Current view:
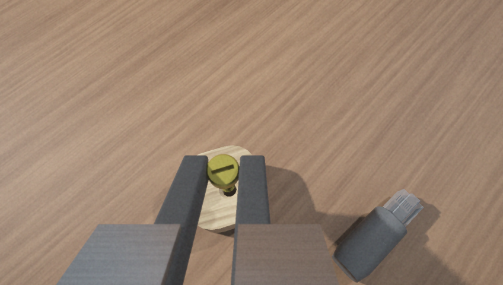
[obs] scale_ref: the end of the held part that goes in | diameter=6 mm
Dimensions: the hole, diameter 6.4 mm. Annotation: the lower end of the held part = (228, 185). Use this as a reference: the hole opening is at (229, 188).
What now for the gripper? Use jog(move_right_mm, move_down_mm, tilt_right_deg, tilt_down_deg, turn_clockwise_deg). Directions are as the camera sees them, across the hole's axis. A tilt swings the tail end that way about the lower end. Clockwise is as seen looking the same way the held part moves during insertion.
jog(0.0, 0.0, 0, 0, 0)

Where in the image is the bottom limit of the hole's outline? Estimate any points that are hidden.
(229, 196)

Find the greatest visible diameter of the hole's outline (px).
15 px

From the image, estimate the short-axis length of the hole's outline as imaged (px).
14 px

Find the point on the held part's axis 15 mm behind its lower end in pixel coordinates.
(225, 176)

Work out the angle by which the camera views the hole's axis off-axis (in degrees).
13°

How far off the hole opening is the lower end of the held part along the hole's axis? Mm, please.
Hard to tell from nearly end-on: about 0 to 11 mm. A side view would settle it.

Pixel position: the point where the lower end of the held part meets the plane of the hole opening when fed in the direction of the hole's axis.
(229, 188)

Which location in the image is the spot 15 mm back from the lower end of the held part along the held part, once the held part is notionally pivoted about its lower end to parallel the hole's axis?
(224, 176)
